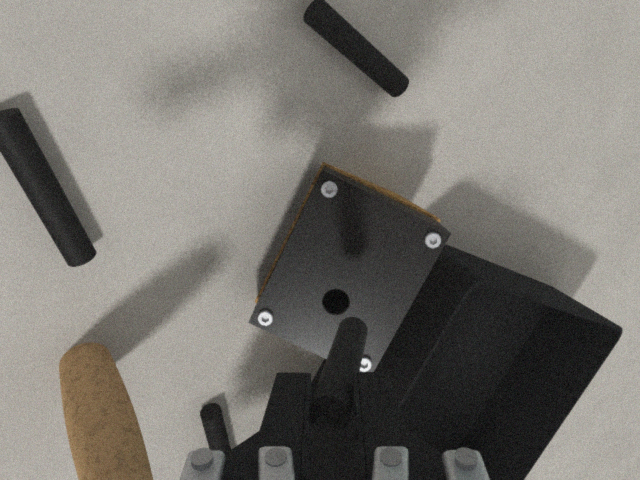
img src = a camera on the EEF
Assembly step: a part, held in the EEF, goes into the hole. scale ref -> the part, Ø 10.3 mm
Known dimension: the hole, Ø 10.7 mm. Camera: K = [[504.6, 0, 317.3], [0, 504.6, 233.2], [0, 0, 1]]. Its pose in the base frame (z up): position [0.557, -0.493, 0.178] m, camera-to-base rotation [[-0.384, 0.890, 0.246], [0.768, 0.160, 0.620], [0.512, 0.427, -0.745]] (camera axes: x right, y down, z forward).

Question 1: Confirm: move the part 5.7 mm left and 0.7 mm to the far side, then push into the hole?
No. Tilt the part's back end 8.5 deg right, pivoting on its tip. Then make that move, and slide it straight in.

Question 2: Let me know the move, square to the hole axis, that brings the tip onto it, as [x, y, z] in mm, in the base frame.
[3.2, -3.9, -2.7]

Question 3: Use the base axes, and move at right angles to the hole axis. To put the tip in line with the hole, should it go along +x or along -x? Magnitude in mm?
3.2 mm +x

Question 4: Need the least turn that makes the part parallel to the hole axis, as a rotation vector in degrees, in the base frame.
[-8, -2, -2]

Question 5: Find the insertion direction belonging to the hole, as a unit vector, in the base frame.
[0.04, 0.59, -0.80]

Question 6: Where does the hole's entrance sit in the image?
(335, 302)

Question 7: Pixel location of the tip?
(352, 330)

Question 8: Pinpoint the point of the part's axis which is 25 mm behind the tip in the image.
(343, 362)

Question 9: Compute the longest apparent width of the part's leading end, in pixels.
30

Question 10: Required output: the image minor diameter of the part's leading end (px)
27

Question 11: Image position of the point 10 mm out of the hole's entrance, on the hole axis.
(336, 310)

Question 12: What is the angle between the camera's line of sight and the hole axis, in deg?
19.8

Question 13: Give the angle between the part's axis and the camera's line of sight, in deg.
23.1

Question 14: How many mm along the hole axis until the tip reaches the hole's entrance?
32.0 mm

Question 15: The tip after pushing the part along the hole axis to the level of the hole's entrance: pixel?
(349, 299)

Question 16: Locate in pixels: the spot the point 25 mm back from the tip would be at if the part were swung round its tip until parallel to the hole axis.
(356, 364)

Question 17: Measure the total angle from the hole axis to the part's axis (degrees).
8.6
